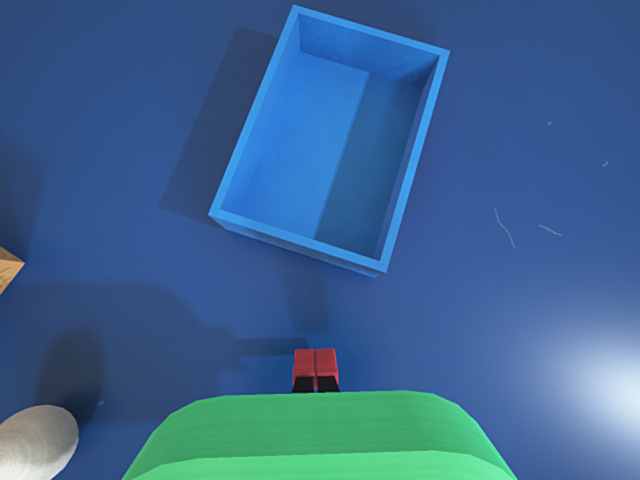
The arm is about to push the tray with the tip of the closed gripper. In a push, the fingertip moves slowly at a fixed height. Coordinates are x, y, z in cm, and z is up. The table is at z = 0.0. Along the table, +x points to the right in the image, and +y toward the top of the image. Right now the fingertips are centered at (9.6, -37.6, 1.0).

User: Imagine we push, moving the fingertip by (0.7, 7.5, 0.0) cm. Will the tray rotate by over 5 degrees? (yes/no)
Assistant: no

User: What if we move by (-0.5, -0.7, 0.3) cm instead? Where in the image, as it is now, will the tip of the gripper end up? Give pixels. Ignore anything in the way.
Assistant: (304, 373)
